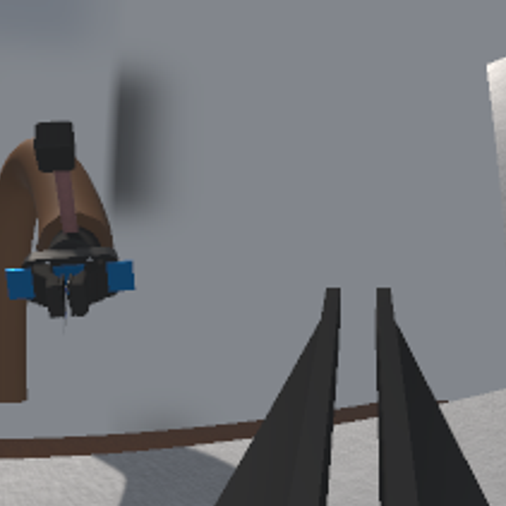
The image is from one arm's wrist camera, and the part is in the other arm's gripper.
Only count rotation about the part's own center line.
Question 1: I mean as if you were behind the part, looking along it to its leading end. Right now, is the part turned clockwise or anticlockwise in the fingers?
Anticlockwise
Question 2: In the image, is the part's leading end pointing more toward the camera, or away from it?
Toward
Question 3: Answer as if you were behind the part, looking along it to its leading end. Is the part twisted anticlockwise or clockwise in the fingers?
Anticlockwise
